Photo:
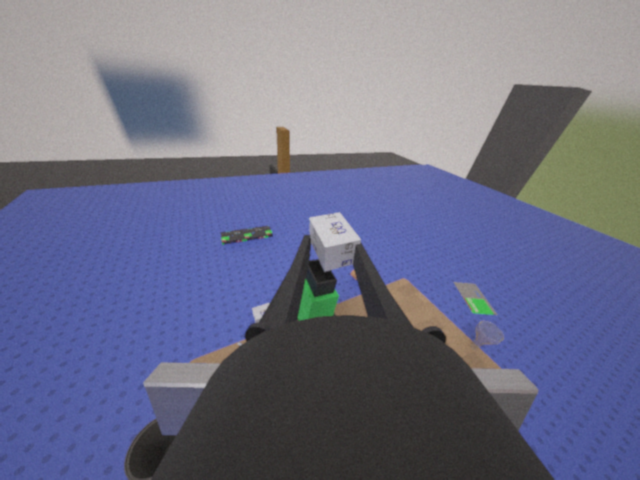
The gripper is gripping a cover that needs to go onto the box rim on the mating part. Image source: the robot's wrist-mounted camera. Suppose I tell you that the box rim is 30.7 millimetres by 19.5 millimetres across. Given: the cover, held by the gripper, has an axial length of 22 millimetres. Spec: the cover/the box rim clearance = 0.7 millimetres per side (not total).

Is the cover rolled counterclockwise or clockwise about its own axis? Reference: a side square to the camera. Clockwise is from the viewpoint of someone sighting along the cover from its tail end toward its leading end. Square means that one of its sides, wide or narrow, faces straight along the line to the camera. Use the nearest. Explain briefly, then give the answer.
Across its leading end, its midline runs from (316, 255) to (346, 248)
Square to the camera, that would run from (316, 251) to (348, 252)
So it's rolled about 23° counterclockwise
Final answer: counterclockwise

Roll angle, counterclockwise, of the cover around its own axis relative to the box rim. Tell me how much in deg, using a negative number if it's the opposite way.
-3

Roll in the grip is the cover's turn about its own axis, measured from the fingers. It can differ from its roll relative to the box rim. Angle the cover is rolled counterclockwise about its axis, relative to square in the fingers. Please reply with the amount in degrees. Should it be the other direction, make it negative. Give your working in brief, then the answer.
Across its leading end, its midline runs from (316, 255) to (346, 248)
Square in the fingers, that would run from (316, 251) to (348, 252)
So it's rolled about 20° counterclockwise
Final answer: +20

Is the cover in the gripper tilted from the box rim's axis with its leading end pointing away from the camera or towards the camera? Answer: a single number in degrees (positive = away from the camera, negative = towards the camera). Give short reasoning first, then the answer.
If it were straight, the cover would be seen about 54° from end-on
It's seen about 49° from end-on
Its tail end leans 54 - 49 = 5° towards the camera, so its leading end points away from the camera
Final answer: +5

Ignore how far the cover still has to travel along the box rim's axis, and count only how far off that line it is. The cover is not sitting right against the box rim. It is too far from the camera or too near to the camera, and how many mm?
Too near to the camera, by 10.5 mm.

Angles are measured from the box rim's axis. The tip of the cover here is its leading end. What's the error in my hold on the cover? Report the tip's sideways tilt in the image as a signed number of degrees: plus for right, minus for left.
8°
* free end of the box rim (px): (320, 270)
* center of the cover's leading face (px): (332, 251)
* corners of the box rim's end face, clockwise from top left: (305, 260), (324, 258), (337, 280), (316, 284)
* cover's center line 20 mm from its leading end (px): (333, 230)
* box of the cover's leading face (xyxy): [310, 235, 356, 271]
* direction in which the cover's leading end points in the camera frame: [-0.02, 0.76, 0.65]
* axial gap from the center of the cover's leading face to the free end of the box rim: 30.6 mm
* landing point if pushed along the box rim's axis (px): (325, 279)
